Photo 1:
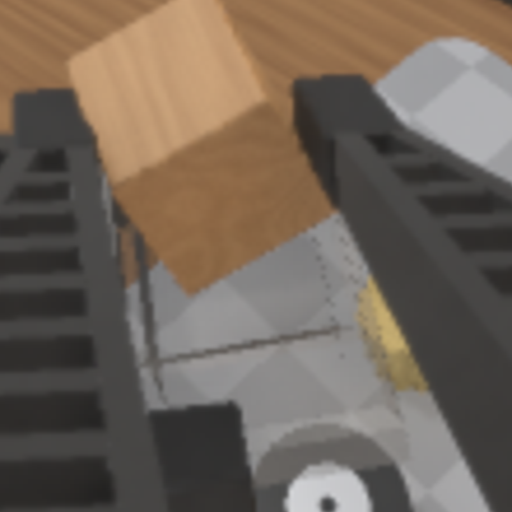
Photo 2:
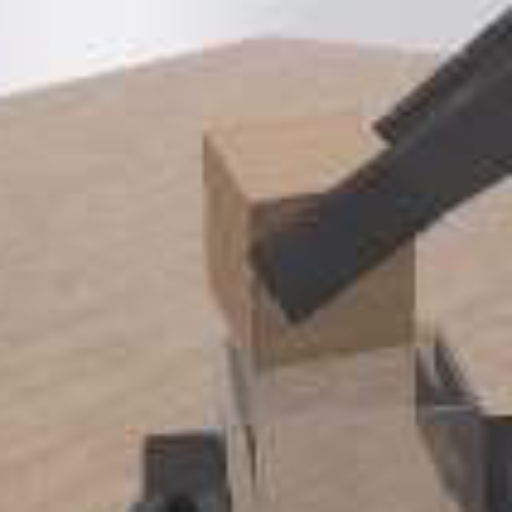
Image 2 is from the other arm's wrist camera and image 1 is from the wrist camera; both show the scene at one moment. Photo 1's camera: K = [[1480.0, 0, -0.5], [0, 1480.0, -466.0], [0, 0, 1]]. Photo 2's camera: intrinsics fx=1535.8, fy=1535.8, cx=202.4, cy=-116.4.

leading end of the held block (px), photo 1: [233, 188]
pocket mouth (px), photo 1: [222, 245]
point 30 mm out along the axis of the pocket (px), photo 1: [170, 75]
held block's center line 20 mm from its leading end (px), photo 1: [164, 85]
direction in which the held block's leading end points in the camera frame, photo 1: [0.45, 0.77, 0.44]
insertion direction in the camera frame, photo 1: [0.26, 0.84, 0.47]
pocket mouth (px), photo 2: [338, 366]
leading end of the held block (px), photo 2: [307, 314]
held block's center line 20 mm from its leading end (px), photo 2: [305, 161]
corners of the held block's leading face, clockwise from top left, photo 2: [207, 287], [355, 262], [414, 344], [252, 374]
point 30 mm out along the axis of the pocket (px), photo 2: [329, 114]
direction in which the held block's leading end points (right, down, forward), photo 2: [0.03, 0.96, 0.27]
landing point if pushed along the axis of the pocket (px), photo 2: [308, 358]
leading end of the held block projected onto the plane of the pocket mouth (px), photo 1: [241, 217]
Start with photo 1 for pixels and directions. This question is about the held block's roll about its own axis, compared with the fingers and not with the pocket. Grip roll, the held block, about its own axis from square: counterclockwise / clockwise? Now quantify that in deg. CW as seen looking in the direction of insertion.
counterclockwise, 12°
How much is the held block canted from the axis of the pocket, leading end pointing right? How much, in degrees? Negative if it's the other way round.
12
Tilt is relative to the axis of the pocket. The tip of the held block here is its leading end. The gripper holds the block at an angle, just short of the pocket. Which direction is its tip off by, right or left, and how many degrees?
Right, 12 degrees
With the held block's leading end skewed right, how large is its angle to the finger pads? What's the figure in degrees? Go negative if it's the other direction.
25
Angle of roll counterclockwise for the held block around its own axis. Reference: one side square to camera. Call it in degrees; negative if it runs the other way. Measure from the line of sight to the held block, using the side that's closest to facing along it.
-8
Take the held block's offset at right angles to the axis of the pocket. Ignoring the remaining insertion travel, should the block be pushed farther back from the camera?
No.
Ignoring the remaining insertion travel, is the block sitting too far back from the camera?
Yes.
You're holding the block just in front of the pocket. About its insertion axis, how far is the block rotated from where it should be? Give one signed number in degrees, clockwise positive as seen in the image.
-12°
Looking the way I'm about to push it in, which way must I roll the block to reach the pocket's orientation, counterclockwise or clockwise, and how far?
Clockwise, 12°.
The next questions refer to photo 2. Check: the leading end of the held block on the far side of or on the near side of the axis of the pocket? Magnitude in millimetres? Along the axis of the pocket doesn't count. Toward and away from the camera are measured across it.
far side, 2.5 mm
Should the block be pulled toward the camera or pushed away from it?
pulled
